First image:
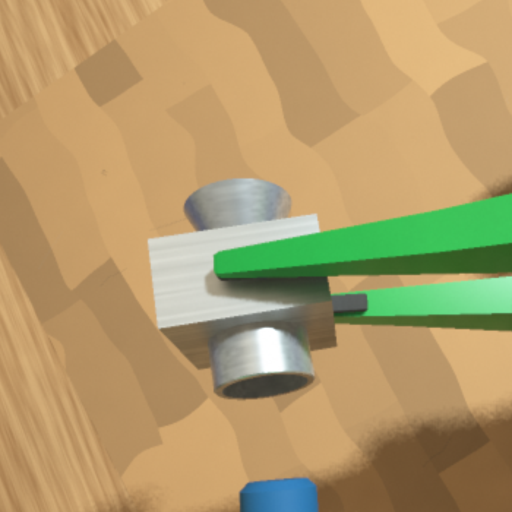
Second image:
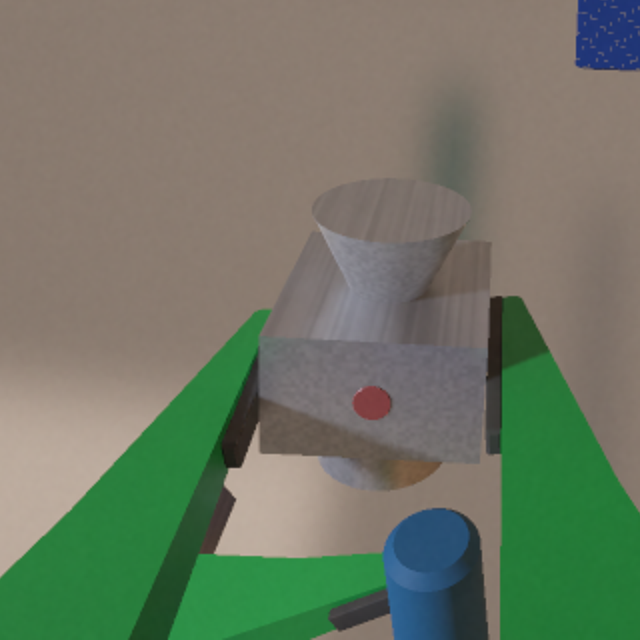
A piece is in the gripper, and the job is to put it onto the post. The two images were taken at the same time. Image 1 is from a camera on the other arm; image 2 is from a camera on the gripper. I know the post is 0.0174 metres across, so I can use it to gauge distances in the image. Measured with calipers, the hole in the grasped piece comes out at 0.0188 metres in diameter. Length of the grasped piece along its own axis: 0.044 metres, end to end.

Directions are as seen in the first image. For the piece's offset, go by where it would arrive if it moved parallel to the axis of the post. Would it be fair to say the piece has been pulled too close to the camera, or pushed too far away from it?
pulled
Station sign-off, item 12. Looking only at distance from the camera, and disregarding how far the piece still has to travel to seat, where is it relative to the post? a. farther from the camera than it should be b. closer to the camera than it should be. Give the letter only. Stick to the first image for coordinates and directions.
b
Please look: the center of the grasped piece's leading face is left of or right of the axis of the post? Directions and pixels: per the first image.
left
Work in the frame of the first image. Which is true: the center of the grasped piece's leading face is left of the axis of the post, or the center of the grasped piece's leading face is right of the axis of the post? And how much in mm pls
left, 1 mm
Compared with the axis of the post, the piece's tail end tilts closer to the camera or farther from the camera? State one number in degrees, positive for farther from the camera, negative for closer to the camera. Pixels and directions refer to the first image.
8
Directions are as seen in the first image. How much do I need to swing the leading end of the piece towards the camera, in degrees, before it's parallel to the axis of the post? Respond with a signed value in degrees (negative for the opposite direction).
-8
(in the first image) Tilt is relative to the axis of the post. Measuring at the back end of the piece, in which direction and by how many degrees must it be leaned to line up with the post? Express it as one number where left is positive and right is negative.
-5°
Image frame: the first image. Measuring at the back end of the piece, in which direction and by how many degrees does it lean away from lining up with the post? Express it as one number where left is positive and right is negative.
+5°
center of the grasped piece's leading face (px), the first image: (265, 386)
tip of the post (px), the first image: (277, 480)
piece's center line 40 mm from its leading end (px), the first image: (240, 222)
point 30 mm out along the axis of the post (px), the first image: (269, 350)
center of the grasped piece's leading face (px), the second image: (383, 445)
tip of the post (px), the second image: (431, 539)
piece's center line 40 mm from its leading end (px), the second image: (391, 229)
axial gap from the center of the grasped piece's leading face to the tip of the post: 21 mm
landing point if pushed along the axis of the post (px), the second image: (394, 538)
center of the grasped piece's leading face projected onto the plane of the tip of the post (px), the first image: (271, 481)
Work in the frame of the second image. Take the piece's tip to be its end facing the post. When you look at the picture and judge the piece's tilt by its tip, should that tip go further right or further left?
The tip should go further right.
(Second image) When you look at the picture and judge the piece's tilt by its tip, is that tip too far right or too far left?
The tip is too far left.
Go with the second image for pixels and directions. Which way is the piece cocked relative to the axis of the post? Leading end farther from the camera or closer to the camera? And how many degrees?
closer, 4°
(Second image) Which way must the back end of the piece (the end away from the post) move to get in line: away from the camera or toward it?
Toward it
